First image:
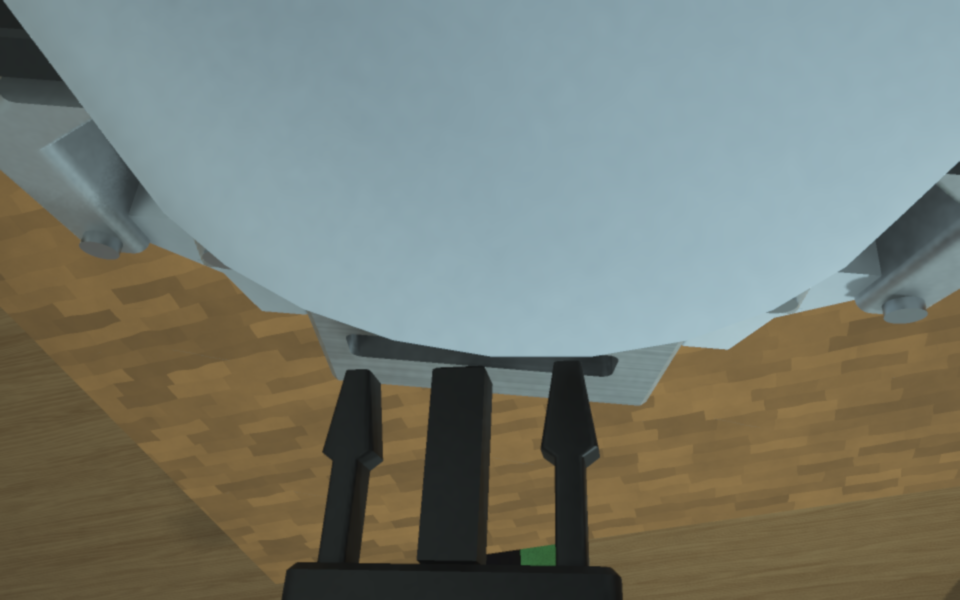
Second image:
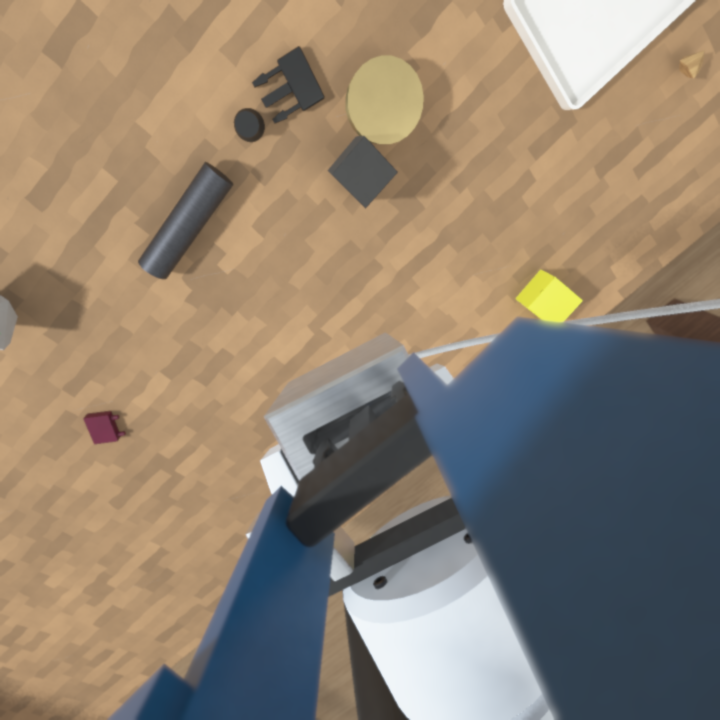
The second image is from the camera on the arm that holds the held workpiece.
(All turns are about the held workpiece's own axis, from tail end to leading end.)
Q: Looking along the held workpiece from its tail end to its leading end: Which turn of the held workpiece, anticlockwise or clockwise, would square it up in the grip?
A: Anticlockwise
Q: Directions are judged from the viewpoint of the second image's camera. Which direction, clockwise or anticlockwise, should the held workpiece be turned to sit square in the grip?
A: Anticlockwise
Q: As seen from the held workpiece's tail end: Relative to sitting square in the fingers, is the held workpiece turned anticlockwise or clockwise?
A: Clockwise
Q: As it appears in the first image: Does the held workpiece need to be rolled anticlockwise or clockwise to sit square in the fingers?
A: Anticlockwise
